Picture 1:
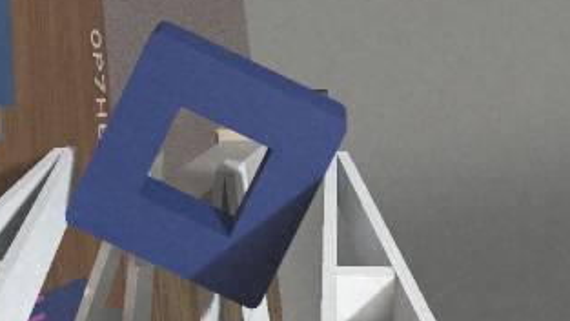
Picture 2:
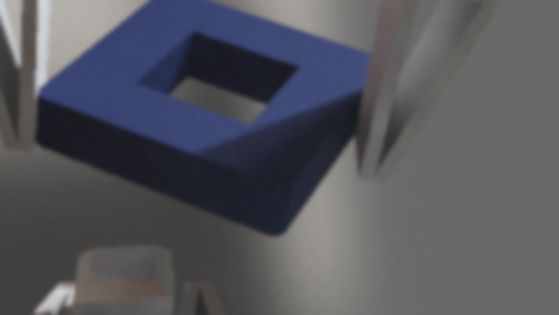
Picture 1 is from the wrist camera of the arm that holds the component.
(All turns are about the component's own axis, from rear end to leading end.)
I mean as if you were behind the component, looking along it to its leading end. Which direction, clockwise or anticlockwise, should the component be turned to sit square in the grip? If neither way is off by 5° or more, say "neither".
anticlockwise

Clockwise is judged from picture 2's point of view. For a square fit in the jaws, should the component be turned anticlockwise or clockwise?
anticlockwise

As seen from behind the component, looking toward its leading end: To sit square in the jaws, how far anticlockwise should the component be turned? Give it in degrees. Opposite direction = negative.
+25
